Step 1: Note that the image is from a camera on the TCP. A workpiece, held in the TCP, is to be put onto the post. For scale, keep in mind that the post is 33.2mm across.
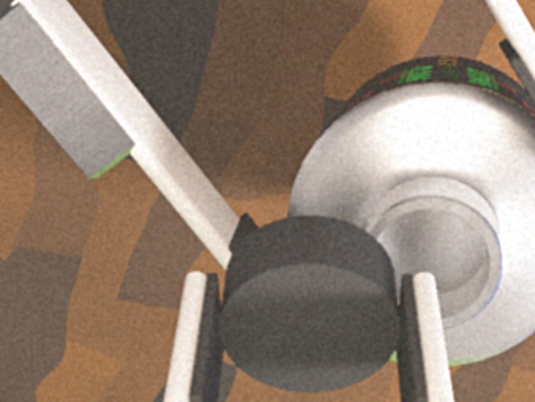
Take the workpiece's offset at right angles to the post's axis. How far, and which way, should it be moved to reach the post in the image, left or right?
25 mm right
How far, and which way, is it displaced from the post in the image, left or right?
25 mm left
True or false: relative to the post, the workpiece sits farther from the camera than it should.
True
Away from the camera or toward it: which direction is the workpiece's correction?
Toward the camera.
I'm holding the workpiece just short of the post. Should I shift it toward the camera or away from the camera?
I should shift it toward the camera.
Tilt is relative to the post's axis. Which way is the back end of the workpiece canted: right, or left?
It's canted right.
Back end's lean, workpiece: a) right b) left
a
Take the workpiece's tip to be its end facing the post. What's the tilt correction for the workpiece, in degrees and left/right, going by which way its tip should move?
12.2° right
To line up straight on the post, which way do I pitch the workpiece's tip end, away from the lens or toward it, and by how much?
Away from the lens, 18.5°
